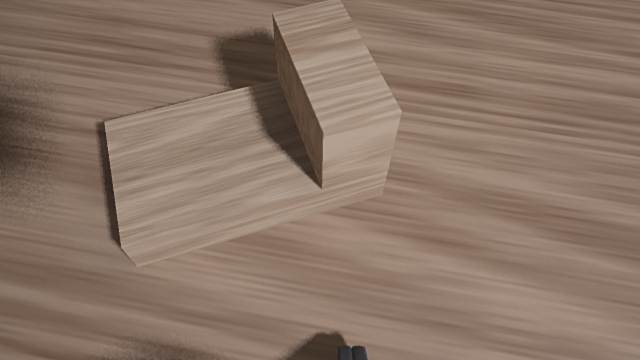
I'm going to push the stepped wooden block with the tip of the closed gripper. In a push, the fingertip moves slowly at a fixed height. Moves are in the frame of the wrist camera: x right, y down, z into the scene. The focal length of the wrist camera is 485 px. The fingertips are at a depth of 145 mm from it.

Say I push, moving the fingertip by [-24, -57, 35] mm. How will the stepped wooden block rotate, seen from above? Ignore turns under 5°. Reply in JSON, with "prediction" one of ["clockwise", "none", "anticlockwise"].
{"prediction": "none"}
